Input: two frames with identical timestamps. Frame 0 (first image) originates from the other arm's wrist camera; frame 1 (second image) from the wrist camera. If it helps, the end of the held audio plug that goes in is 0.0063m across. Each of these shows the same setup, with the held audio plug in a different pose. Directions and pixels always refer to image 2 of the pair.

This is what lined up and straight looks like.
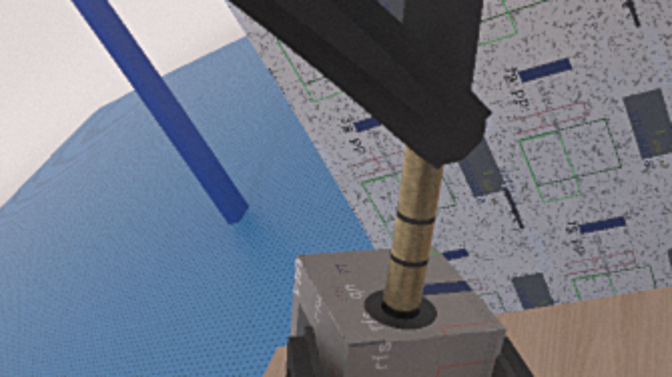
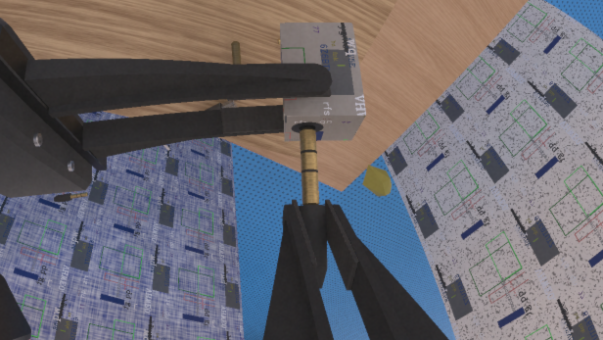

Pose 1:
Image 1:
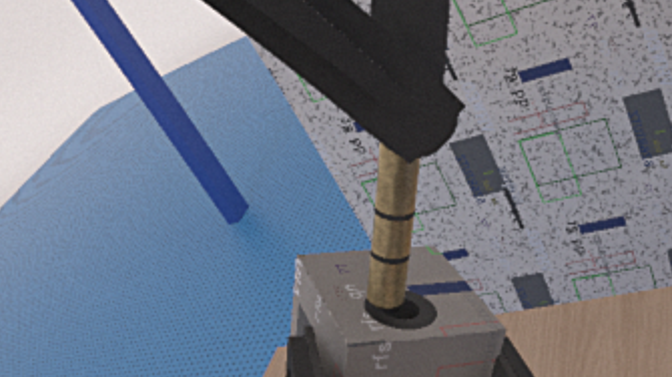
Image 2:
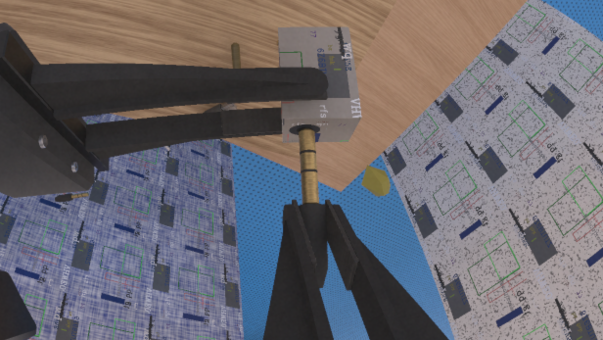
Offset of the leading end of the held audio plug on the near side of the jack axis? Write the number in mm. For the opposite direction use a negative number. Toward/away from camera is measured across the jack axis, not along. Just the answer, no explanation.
2.9
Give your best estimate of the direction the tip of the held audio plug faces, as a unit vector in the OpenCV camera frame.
[0.00, -0.98, 0.21]

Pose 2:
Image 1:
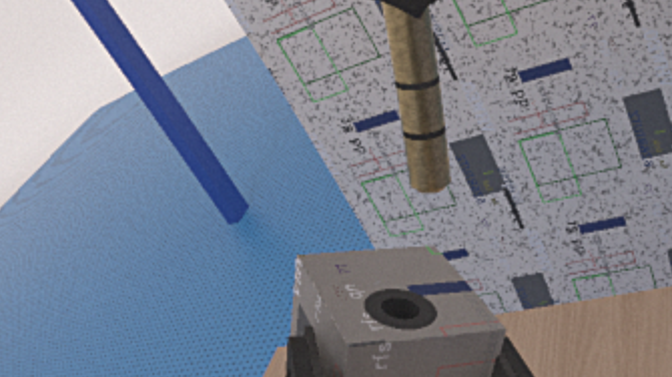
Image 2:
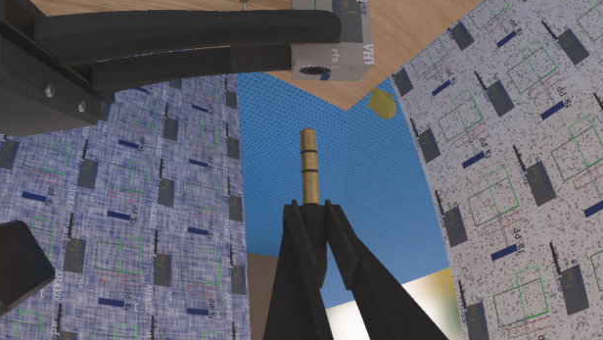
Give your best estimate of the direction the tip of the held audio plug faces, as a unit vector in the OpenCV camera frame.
[0.00, -0.98, 0.18]

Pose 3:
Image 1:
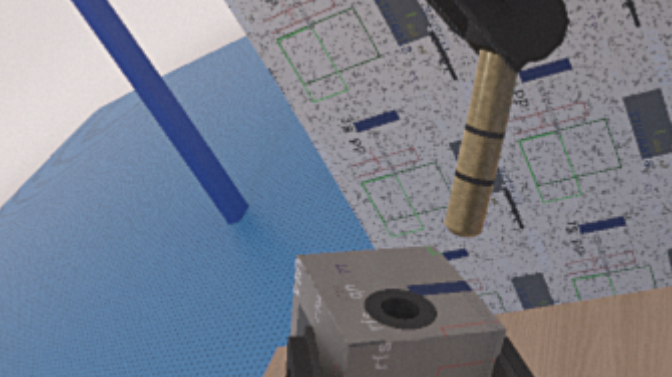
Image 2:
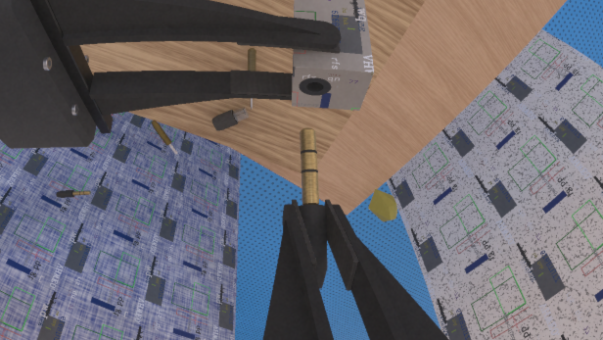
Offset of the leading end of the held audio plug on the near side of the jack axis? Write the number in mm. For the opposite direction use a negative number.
-7.3
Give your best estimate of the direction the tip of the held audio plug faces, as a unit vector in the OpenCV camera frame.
[0.00, -0.98, 0.18]

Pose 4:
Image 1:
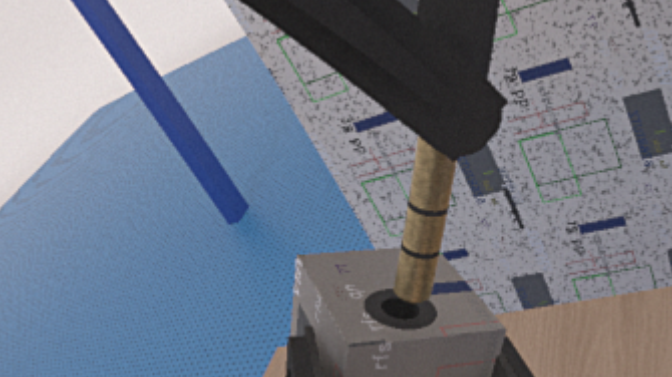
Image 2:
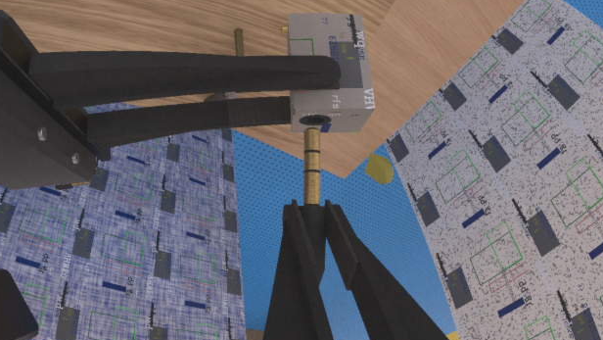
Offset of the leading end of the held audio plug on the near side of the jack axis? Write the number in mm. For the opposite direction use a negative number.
-0.7
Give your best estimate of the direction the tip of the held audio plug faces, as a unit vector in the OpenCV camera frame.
[0.04, -0.99, 0.14]

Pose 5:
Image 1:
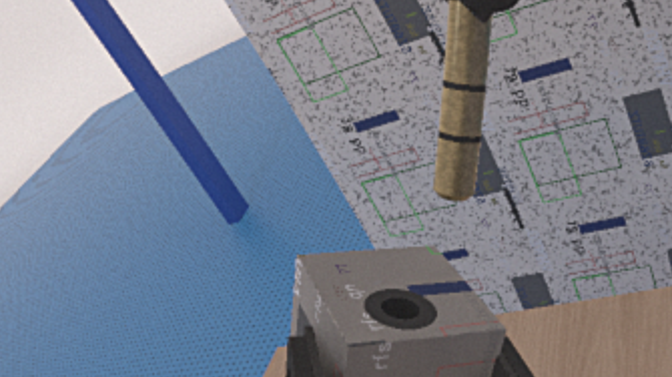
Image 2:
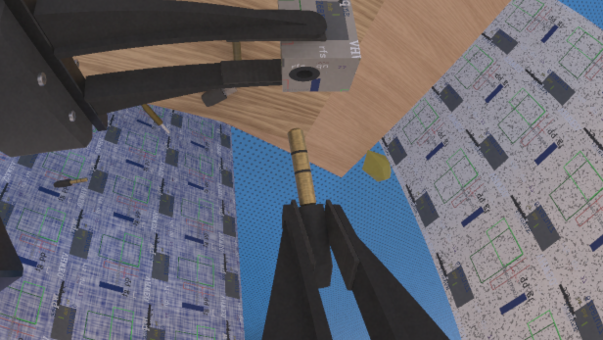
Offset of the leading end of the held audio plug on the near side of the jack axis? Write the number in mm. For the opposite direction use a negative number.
-2.8
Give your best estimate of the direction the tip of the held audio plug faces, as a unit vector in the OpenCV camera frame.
[-0.13, -0.98, 0.17]
